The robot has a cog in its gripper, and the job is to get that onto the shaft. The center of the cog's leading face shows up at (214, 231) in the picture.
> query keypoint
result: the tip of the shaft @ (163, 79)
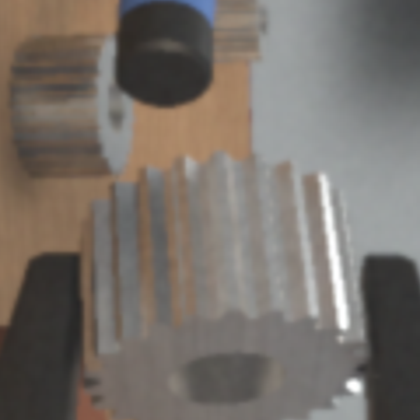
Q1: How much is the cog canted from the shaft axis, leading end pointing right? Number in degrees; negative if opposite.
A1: -5
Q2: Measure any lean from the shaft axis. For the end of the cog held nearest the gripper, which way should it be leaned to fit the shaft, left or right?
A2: left
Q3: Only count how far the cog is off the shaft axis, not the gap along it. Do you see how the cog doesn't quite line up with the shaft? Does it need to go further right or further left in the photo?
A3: It needs to go further left.
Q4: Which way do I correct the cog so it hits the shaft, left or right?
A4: left
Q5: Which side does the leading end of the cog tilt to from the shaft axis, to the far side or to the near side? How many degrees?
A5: Near side, 2°
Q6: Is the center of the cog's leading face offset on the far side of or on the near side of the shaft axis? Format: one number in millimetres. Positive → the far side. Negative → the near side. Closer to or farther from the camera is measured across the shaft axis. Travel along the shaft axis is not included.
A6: +0.2
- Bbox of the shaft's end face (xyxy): [119, 50, 206, 108]
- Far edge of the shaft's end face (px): (163, 108)
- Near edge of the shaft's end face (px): (163, 49)
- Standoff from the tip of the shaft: 19.7 mm
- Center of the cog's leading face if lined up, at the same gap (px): (157, 229)
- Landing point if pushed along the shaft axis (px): (216, 82)
